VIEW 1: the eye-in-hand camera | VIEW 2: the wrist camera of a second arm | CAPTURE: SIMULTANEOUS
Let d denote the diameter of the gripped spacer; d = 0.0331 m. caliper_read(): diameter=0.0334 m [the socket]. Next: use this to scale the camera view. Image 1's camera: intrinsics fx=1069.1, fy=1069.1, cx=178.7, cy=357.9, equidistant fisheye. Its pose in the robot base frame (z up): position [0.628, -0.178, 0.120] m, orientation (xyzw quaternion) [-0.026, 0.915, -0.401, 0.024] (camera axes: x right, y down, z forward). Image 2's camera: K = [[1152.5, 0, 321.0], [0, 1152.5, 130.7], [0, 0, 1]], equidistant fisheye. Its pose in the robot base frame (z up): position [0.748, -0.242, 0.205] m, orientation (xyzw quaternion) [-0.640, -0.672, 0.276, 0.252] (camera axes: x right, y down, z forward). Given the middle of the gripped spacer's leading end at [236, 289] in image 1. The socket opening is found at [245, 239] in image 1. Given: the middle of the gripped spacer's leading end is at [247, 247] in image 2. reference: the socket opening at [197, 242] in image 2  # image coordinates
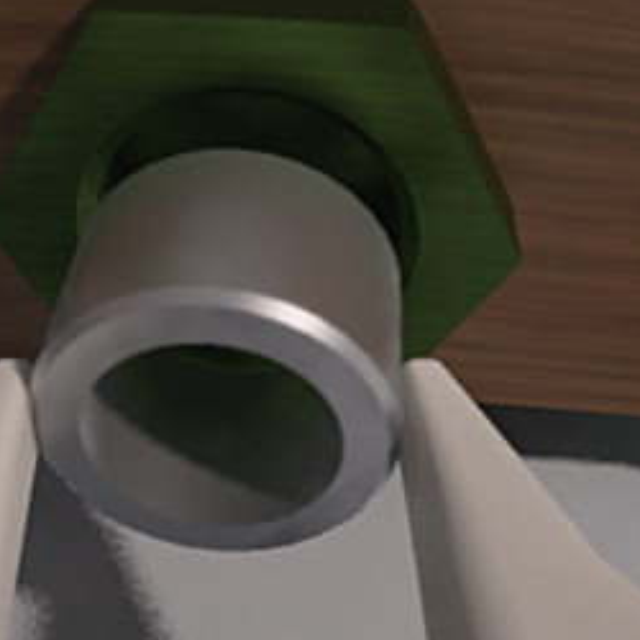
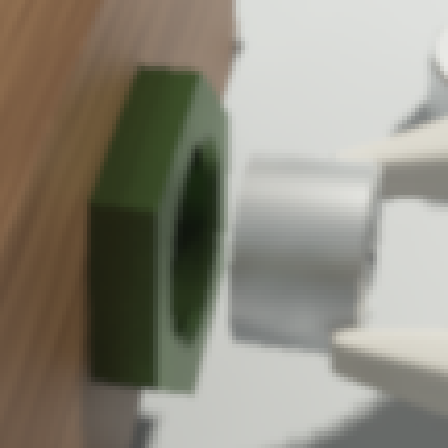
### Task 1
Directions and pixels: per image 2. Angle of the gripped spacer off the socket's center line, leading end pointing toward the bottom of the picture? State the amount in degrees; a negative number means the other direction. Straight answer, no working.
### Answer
0.4
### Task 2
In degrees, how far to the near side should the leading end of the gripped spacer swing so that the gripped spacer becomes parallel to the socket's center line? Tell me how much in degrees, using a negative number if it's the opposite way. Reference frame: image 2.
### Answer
-0.3
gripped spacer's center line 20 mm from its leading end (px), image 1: [212, 431]
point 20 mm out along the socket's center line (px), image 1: [222, 364]
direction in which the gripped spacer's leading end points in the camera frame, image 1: [0.14, -0.67, 0.73]
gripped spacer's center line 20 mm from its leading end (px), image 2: [364, 259]
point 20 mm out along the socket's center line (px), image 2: [313, 254]
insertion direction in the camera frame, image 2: [-0.99, -0.09, 0.11]
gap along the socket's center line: 9 mm
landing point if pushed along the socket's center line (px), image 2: [197, 242]
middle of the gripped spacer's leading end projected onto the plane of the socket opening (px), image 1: [245, 238]
